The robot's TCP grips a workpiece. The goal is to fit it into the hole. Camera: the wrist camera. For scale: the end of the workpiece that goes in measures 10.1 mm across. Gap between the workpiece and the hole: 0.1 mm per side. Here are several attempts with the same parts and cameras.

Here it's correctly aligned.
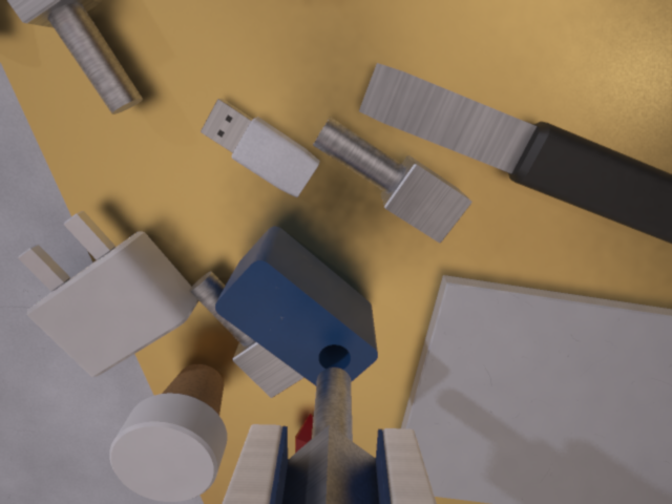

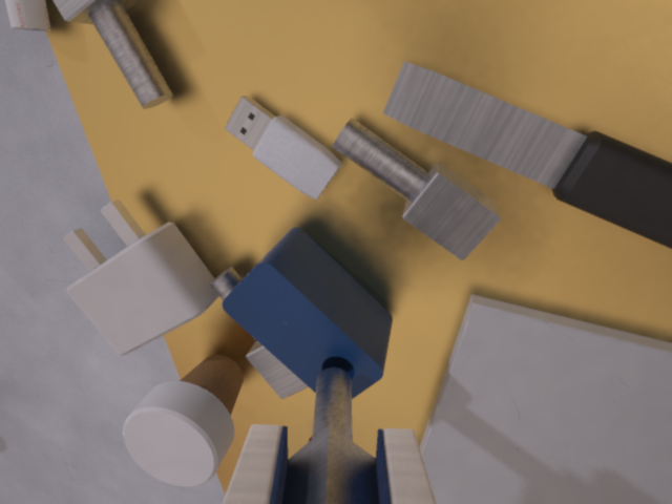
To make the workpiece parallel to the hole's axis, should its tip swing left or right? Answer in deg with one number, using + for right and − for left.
11

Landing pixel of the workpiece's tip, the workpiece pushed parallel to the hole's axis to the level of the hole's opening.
(337, 370)

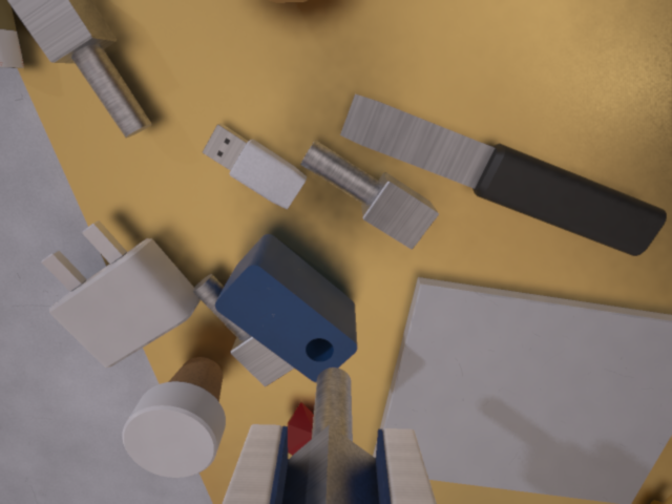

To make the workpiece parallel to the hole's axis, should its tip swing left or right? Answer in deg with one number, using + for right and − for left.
0

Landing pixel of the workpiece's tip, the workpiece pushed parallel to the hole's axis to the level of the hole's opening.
(335, 328)

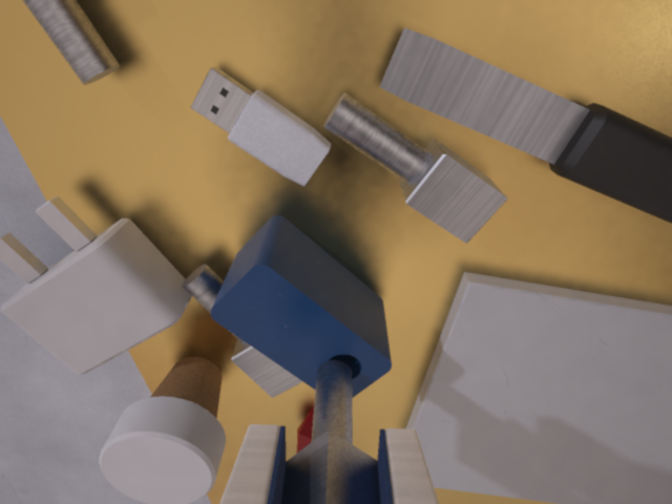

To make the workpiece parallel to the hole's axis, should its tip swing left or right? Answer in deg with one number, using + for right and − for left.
0

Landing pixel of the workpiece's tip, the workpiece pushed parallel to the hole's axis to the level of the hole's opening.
(334, 373)

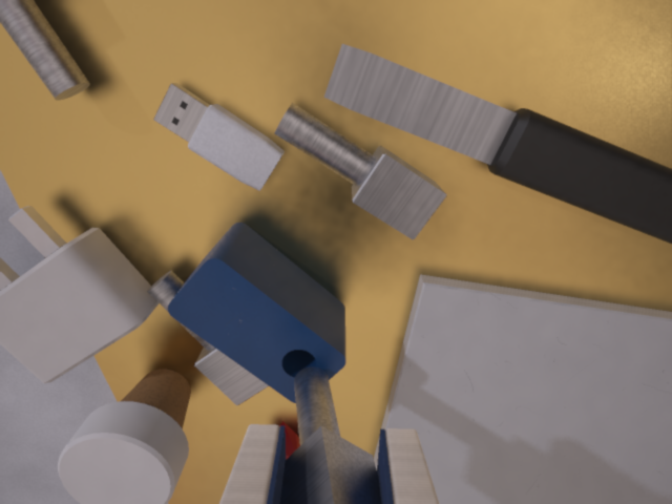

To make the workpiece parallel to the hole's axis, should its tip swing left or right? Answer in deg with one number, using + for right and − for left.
10

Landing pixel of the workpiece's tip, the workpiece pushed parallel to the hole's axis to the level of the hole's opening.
(311, 375)

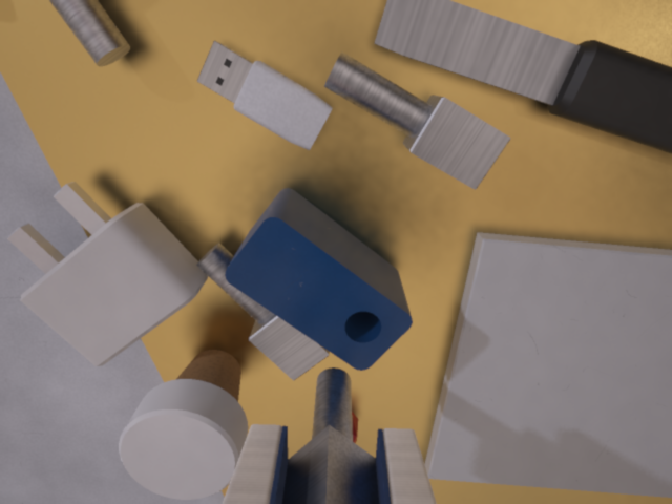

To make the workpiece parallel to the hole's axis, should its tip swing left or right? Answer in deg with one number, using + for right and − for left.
0

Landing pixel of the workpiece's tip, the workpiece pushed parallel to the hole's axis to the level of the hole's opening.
(334, 378)
